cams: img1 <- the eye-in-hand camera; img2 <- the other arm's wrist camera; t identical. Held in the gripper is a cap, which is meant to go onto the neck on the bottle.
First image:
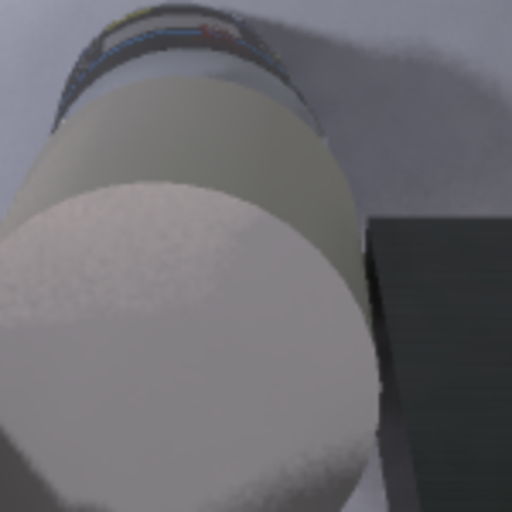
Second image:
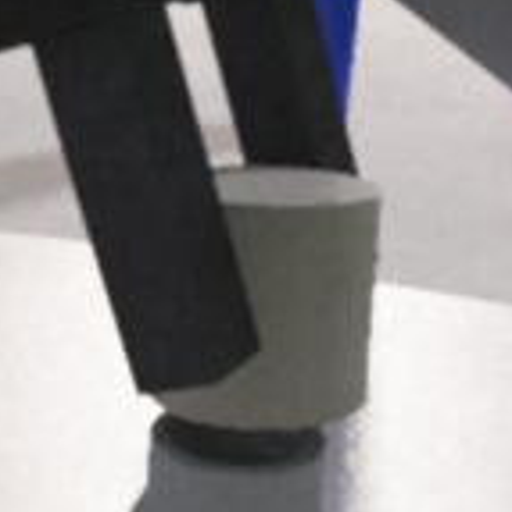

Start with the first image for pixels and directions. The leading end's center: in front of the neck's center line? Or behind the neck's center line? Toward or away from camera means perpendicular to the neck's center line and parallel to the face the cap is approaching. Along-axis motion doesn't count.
In front
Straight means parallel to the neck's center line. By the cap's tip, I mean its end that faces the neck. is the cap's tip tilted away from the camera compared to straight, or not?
no
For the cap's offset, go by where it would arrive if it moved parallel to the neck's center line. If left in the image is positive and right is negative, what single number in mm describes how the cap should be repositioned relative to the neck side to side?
-1 mm
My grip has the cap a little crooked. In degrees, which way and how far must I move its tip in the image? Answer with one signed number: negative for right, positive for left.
6°
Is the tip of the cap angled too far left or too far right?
Too far right
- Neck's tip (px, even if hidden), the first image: (195, 245)
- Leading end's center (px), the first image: (186, 243)
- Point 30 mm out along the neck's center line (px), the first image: (208, 349)
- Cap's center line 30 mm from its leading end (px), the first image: (160, 384)
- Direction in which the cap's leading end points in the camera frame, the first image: [0.07, -0.18, 0.98]
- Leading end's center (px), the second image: (257, 393)
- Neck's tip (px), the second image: (238, 431)
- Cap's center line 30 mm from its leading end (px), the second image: (266, 193)
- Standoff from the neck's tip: 6 mm
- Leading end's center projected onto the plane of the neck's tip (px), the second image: (253, 432)
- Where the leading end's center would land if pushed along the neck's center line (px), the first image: (184, 225)
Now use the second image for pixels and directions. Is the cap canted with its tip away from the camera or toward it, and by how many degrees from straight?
Tip toward the camera, 7°
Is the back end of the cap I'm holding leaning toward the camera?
No.
